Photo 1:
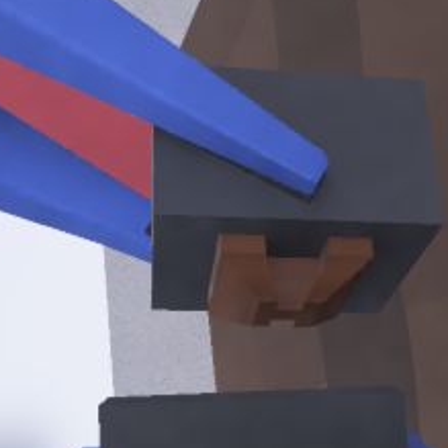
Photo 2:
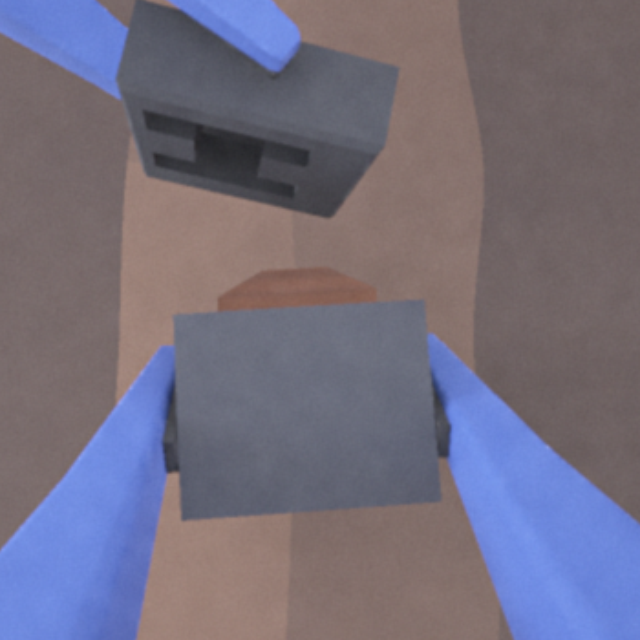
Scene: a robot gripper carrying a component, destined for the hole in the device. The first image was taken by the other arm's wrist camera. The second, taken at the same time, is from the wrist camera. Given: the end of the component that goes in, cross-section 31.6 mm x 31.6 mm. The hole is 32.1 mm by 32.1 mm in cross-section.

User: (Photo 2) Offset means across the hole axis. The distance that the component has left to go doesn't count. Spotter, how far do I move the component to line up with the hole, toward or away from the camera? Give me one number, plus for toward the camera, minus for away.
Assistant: +12.0 mm
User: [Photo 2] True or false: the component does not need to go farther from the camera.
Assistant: True
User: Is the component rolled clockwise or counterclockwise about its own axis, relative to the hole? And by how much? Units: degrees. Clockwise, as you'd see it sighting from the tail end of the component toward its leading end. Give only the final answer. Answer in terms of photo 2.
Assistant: 6.5 deg counterclockwise
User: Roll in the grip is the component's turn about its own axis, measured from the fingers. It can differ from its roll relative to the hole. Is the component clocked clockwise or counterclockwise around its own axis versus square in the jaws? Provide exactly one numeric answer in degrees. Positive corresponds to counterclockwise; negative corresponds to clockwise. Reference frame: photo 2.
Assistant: 0.6
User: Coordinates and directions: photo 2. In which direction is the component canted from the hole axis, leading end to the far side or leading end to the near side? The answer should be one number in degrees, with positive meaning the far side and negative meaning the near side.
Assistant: -0.7
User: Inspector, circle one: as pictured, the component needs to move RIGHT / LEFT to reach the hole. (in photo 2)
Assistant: Left
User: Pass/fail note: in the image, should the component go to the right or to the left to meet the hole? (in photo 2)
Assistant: To the left
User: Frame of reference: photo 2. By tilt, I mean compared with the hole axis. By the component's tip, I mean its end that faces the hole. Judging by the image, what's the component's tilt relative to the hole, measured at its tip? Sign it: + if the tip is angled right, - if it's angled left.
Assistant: -14.9°
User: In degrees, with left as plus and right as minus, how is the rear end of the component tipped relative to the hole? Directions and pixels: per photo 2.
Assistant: -14.9°
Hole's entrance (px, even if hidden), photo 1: (238,396)
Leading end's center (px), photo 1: (286,314)
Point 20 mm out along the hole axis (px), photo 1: (233,292)
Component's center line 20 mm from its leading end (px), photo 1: (280,234)
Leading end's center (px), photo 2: (294,273)
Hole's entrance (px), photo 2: (226,159)
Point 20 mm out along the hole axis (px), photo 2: (206,251)
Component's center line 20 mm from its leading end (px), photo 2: (299,363)
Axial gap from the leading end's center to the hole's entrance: 18.2 mm
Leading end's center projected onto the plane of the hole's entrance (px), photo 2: (309,196)
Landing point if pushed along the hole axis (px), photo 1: (289,397)
